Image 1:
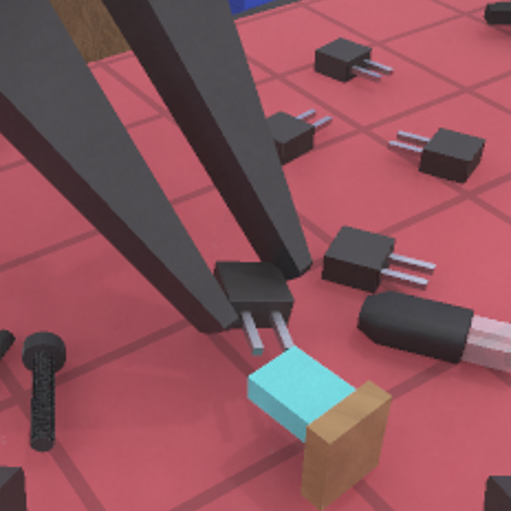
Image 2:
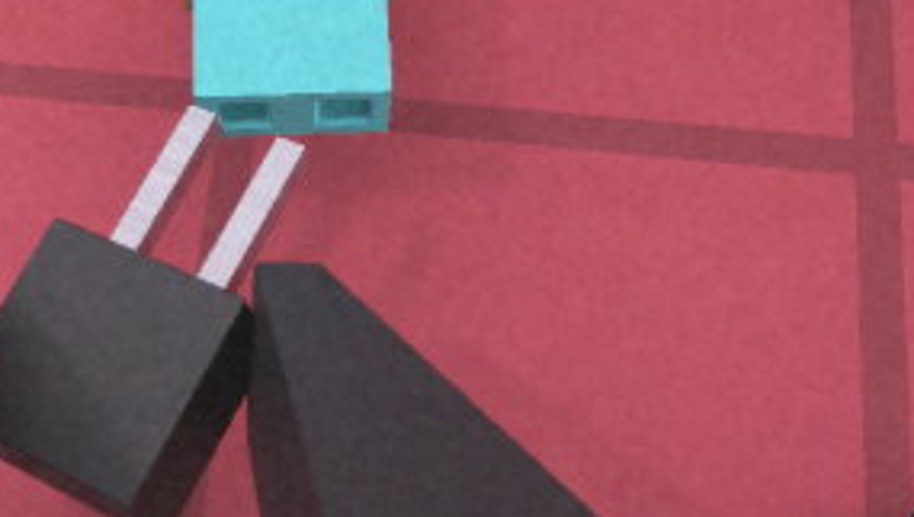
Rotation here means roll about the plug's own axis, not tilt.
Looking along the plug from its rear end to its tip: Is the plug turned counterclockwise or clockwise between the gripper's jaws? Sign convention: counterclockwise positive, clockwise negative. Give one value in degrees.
+20.1

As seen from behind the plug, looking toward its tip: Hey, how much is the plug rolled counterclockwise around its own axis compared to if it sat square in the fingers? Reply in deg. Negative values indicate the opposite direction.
+20.1

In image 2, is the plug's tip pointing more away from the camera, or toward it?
away
